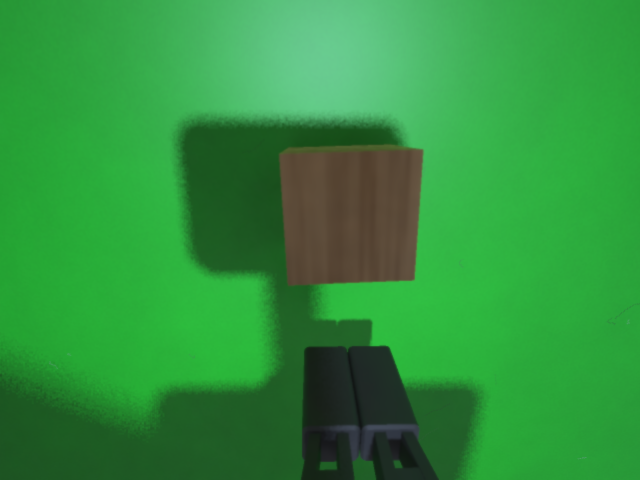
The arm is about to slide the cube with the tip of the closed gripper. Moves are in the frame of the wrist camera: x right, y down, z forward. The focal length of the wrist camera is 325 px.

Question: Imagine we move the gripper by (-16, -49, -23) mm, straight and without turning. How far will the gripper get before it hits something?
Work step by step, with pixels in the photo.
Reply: Path of the gripper's tip: (346, 359) to (261, 118)
Height above the table: 19 mm to 25 mm
After 20 mm, a finger hits the cube at (289, 276).
Answer: About 20 mm
